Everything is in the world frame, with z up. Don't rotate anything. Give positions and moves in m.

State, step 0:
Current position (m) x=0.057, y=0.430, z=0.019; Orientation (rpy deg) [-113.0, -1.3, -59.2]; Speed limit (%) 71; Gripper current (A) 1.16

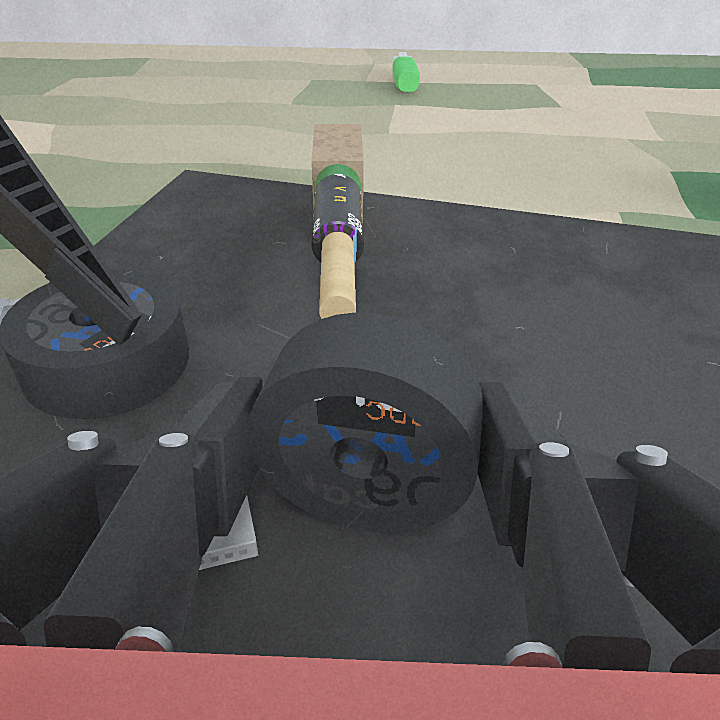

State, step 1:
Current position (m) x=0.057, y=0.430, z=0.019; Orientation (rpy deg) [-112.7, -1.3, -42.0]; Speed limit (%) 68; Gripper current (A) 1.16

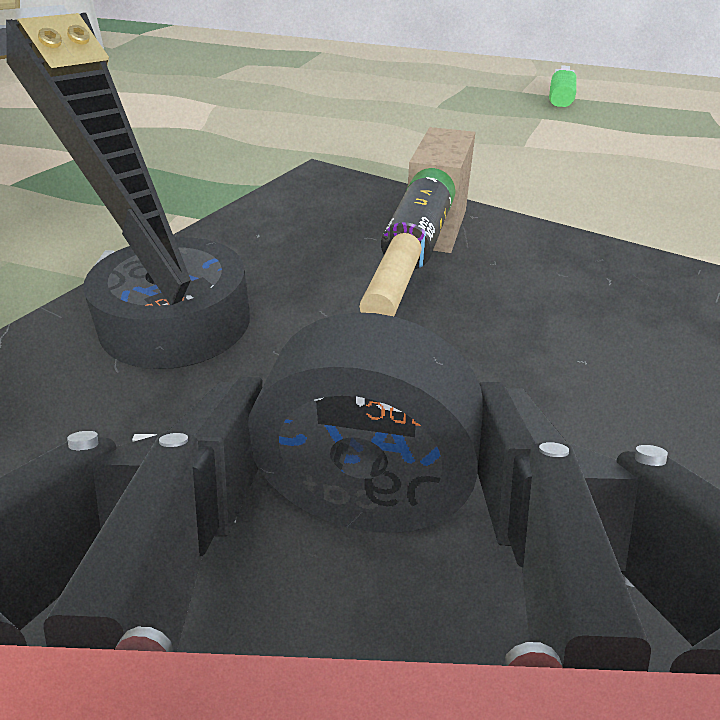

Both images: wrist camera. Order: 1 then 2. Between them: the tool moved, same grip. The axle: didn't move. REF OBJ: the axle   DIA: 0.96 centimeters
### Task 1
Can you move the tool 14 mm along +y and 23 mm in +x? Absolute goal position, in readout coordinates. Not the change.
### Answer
x=0.080, y=0.444, z=0.019
